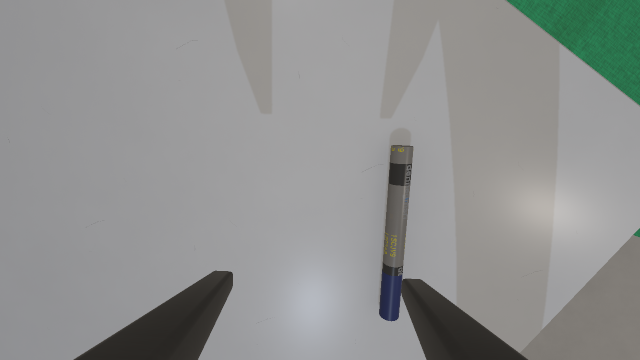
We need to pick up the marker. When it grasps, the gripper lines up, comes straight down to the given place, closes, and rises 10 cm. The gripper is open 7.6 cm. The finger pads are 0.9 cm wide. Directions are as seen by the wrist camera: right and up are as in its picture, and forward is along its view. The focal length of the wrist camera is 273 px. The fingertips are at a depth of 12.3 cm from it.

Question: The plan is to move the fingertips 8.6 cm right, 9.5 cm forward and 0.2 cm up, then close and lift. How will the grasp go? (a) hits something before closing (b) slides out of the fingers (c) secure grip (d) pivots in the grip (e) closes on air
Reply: c

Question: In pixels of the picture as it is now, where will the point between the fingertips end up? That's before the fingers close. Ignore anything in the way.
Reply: (426, 235)

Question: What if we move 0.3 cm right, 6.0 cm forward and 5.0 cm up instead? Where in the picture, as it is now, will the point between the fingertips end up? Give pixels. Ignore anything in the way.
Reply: (322, 174)

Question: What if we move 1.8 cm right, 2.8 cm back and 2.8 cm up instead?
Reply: (368, 233)

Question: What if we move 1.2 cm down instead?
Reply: (317, 308)

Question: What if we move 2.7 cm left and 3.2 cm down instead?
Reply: (258, 353)
